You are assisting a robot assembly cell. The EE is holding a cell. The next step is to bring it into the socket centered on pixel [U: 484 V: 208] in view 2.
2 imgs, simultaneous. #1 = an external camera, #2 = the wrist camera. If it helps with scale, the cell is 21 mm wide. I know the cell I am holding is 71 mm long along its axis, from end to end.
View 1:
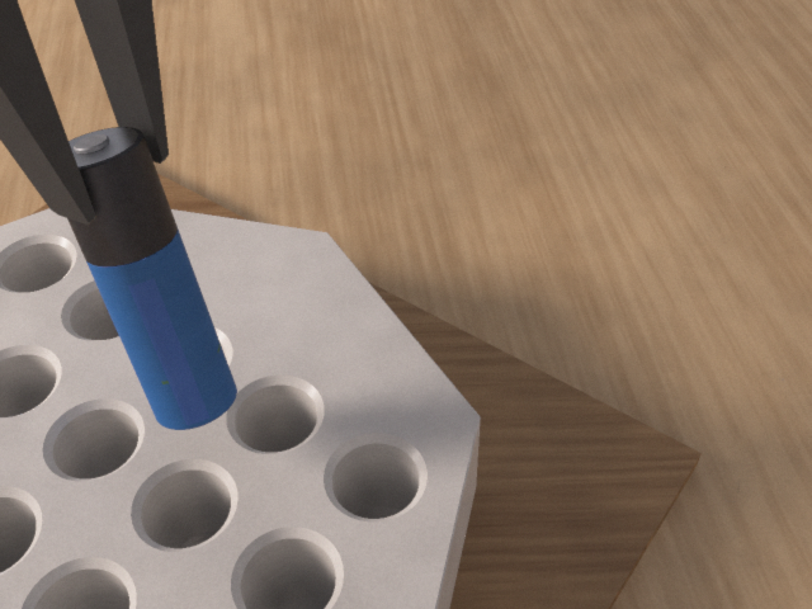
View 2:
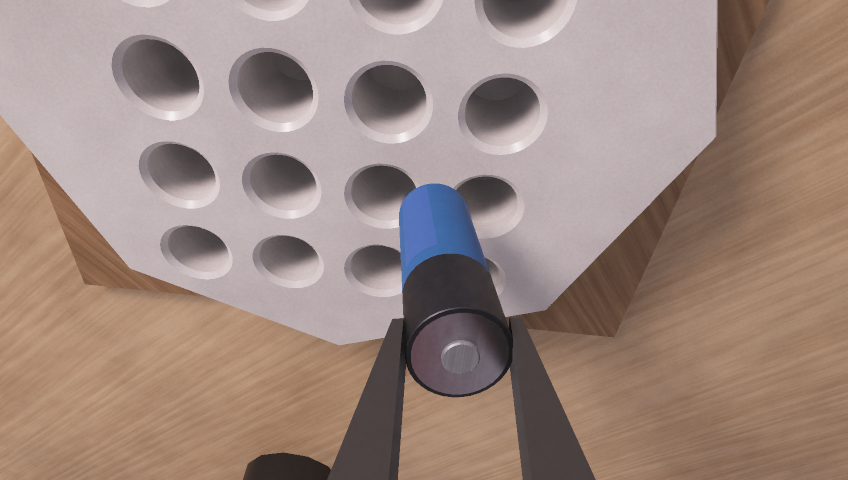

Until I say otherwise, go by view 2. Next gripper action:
Tilt the cell's back end 7° to the left and 15° further from the camera, pivoting on its tip. Move the cell 16 mm to the right and 10 mm further from the camera. Then guide it straight in.
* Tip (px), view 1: [196, 402]
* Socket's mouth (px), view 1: [275, 413]
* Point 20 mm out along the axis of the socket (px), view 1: [265, 366]
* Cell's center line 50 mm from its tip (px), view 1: [126, 230]
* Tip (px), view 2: [433, 215]
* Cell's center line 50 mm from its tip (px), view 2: [449, 301]
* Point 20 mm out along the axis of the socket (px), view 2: [486, 246]
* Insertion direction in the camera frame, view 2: [0.05, -0.63, 0.77]
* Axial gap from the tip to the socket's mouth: 18 mm
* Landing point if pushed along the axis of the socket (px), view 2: [435, 183]
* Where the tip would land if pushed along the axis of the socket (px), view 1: [209, 443]
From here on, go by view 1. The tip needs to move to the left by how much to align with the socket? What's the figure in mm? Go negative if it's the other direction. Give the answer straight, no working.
-19
